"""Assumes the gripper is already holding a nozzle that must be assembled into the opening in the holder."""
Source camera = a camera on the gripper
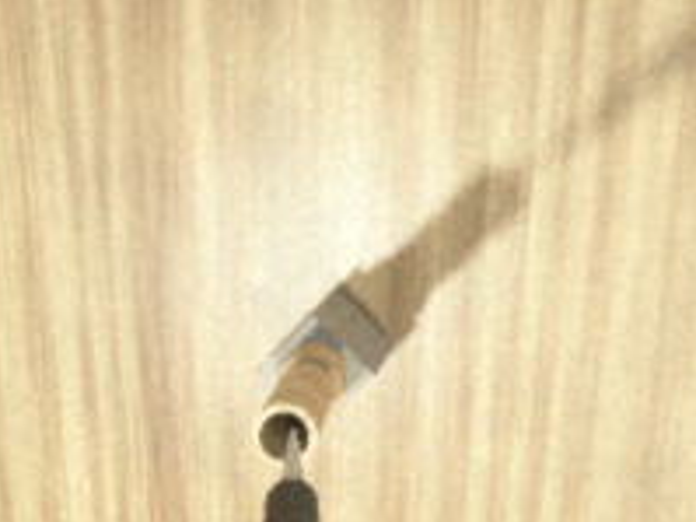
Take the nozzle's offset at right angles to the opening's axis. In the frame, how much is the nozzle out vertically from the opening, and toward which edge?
1.9 mm, toward the top edge
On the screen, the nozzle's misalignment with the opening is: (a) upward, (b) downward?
(a) upward
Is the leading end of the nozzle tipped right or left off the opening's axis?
Left
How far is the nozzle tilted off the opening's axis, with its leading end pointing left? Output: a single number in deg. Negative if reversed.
+5.4
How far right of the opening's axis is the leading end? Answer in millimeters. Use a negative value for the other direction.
+2.4
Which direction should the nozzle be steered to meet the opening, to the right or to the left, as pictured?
It should be steered to the left.
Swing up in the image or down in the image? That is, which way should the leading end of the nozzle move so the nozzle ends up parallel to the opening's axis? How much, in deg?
1.3 degrees down
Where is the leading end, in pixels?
(293,431)
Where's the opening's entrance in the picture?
(284,436)
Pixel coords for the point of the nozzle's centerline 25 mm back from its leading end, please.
(292,460)
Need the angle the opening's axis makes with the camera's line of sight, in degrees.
14.1
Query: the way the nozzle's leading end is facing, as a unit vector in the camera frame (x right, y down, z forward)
[0.01, -0.29, 0.96]
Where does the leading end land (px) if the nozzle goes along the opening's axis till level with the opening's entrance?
(294,428)
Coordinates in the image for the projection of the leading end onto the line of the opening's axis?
(282,439)
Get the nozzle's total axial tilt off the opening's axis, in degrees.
5.5
